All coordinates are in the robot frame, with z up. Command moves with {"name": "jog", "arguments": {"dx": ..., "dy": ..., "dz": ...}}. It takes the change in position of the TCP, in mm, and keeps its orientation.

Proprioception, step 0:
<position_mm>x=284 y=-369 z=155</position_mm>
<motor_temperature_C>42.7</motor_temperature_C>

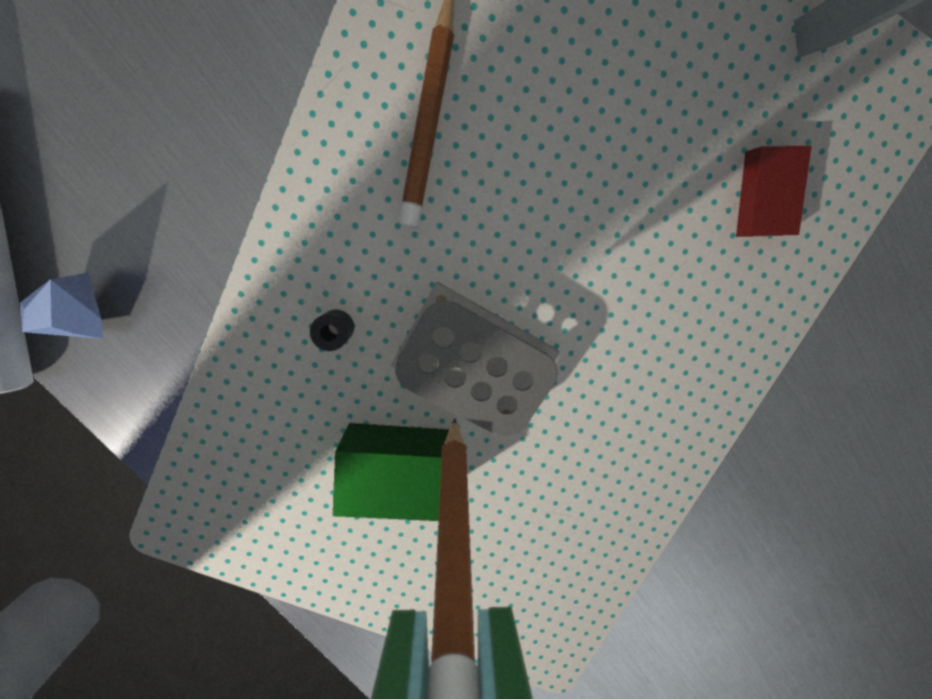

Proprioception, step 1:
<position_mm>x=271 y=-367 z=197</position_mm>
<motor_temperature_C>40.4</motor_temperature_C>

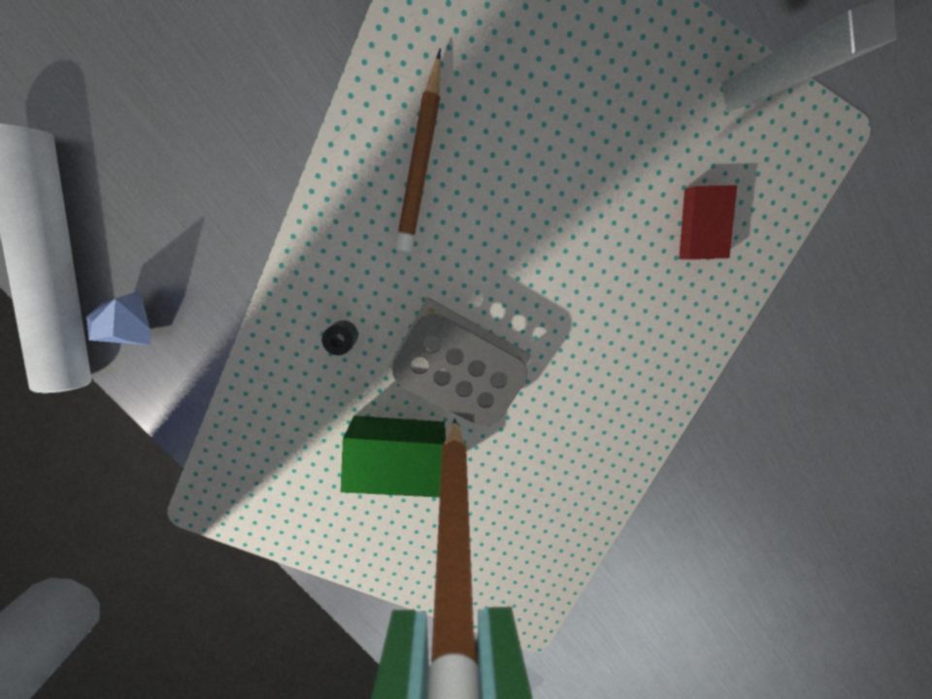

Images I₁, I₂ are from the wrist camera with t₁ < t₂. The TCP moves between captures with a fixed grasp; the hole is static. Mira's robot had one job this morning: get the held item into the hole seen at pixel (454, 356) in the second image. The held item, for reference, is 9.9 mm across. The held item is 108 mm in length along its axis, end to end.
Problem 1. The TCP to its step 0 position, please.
{"name": "jog", "arguments": {"dx": 13, "dy": -2, "dz": -42}}
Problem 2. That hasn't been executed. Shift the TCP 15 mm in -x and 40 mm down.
{"name": "jog", "arguments": {"dx": -15, "dy": 0, "dz": -40}}
